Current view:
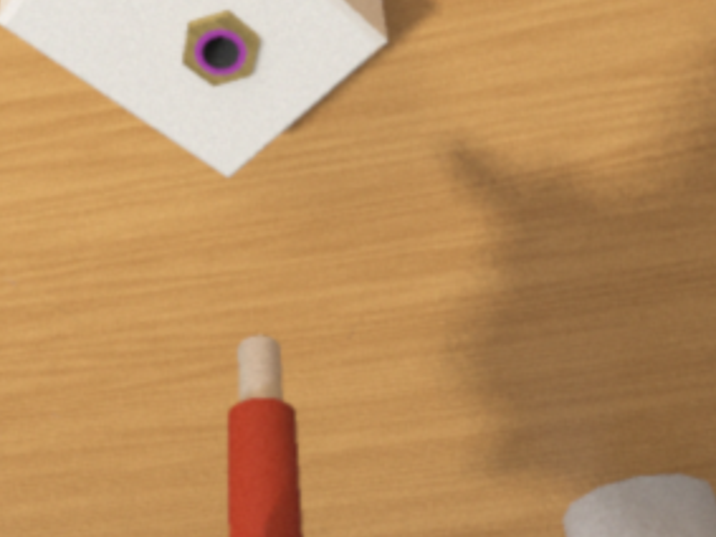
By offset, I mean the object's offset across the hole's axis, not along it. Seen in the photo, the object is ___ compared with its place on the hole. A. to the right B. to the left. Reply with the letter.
A
